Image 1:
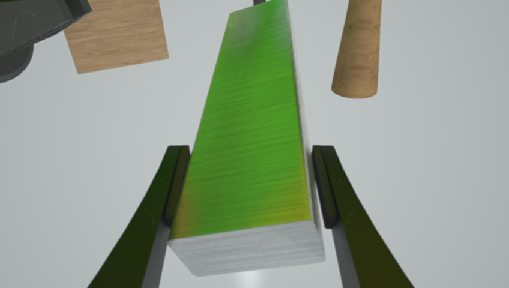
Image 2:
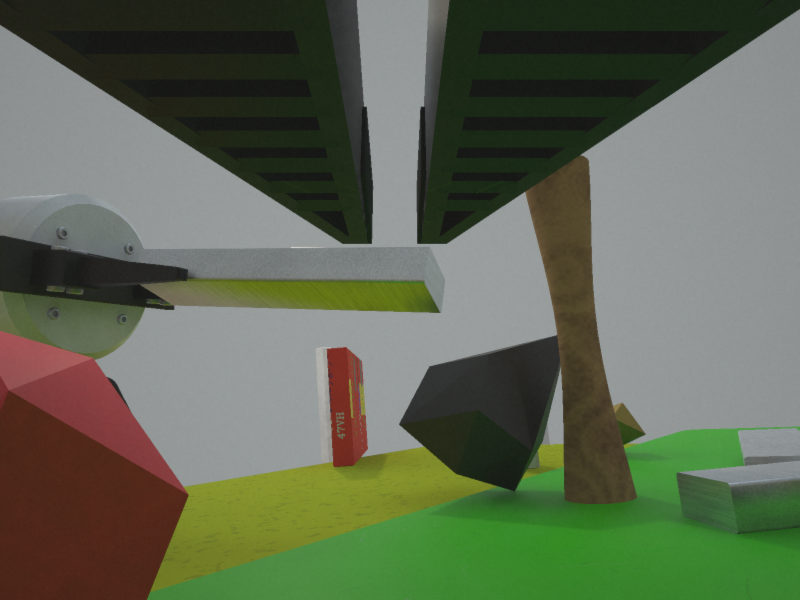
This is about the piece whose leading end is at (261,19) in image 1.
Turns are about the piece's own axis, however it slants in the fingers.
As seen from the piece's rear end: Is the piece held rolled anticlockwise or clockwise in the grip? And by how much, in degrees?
18 degrees anticlockwise
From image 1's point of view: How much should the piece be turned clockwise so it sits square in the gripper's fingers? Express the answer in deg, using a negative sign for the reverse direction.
+18
